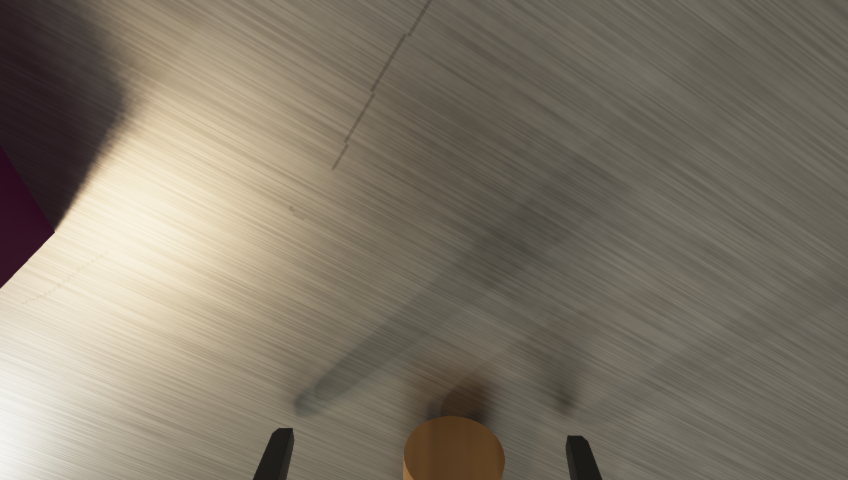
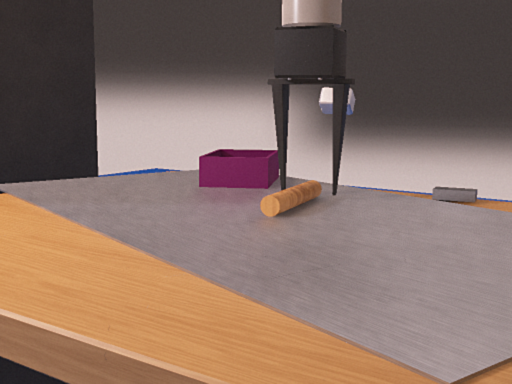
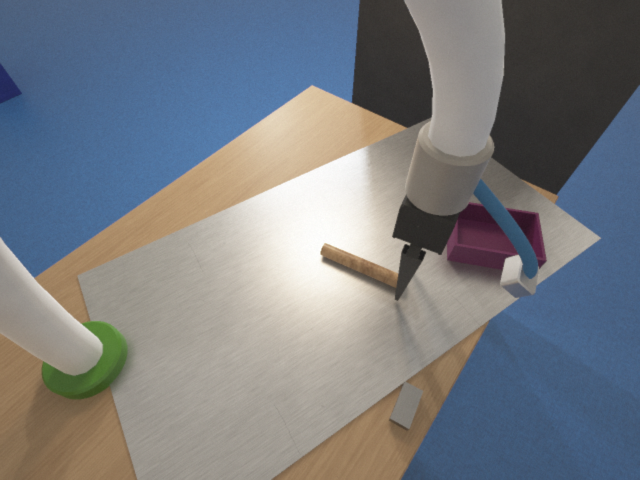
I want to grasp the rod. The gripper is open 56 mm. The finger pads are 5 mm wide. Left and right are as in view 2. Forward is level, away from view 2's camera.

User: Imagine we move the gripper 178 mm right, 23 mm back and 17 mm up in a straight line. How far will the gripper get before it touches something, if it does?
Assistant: All the way
